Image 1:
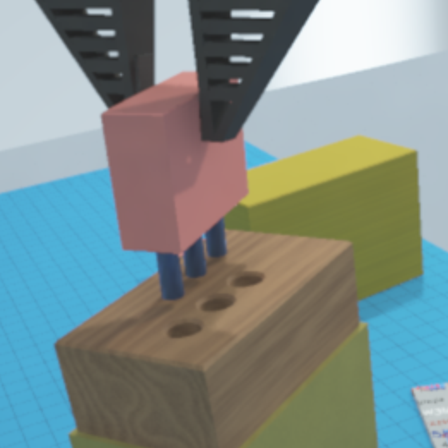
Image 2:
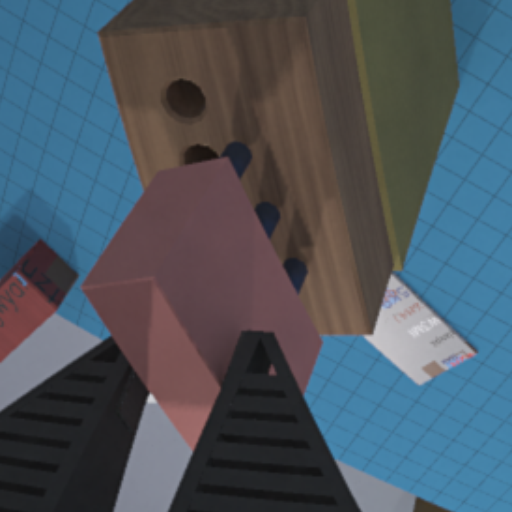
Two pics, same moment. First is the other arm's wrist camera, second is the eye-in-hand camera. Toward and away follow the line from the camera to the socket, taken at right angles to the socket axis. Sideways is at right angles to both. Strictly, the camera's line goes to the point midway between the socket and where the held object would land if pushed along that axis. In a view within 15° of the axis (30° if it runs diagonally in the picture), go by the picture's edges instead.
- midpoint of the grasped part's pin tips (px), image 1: (196, 273)
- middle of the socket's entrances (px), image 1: (215, 302)
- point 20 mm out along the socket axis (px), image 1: (200, 210)
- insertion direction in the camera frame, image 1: [0.11, 0.86, 0.50]
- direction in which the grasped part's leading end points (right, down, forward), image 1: [0.06, 0.87, 0.49]
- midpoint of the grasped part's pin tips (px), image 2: (267, 213)
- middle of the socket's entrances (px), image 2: (201, 165)
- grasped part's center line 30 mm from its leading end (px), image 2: (203, 338)
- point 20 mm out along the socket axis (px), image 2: (155, 235)
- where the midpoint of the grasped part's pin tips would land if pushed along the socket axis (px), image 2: (270, 208)
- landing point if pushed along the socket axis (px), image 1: (197, 279)

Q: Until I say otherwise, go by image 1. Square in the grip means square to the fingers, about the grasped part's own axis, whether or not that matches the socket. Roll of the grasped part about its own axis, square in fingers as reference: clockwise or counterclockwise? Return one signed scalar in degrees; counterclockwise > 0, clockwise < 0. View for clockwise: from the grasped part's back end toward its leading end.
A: 11

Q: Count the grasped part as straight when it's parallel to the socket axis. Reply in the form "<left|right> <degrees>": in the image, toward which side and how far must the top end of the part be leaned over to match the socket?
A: left 3

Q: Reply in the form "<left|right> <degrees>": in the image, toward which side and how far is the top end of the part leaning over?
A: right 3

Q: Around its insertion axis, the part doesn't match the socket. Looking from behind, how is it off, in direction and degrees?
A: Counter-clockwise by 11°

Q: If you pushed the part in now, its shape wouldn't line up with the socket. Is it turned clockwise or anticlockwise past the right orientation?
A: It's turned anticlockwise past it.

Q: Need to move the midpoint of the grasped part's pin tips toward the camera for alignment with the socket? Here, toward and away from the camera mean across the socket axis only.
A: yes

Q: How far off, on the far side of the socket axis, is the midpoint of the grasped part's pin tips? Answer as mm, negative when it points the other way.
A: 13
